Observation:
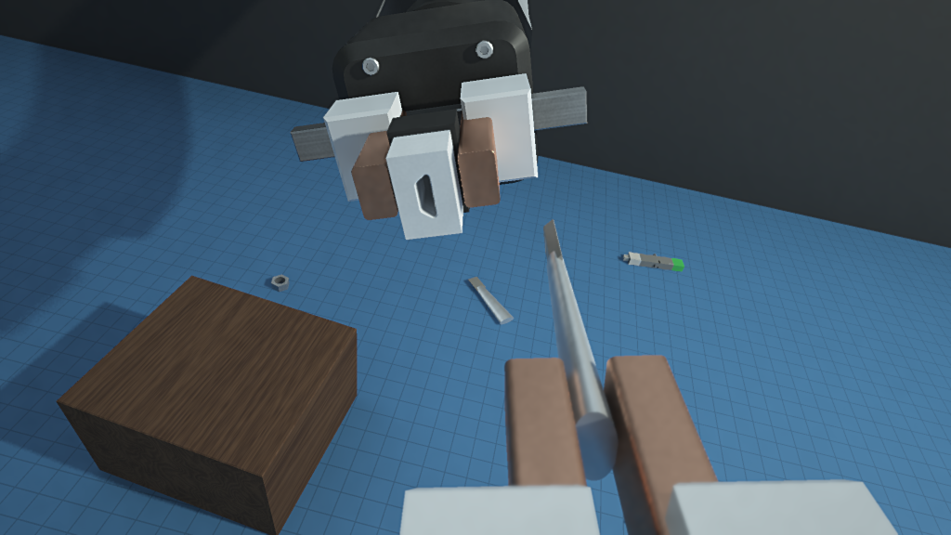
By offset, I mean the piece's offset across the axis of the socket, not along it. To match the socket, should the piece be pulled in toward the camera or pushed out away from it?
Pulled in

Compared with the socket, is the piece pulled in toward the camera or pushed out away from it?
Pushed out

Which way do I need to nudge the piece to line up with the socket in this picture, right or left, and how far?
Left, 28.1 mm
